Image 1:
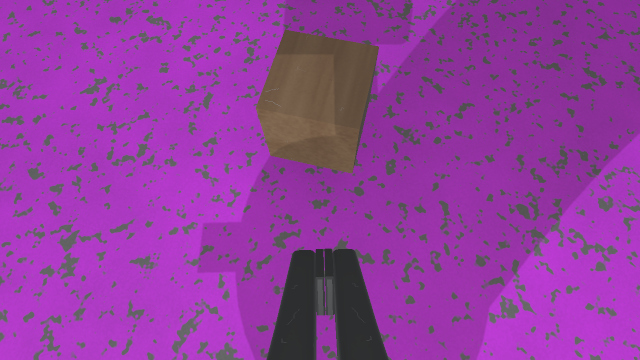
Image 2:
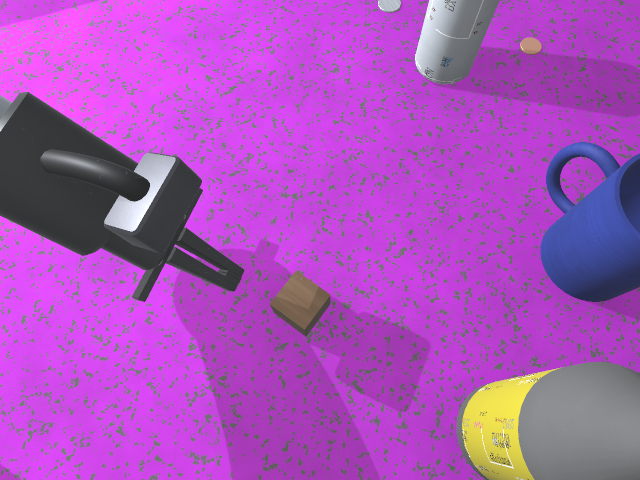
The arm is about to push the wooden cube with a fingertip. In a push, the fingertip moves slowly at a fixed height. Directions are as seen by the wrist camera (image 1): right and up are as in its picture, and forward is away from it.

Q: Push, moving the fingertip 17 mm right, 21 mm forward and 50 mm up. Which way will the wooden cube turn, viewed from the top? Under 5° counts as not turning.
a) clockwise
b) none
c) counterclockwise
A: c
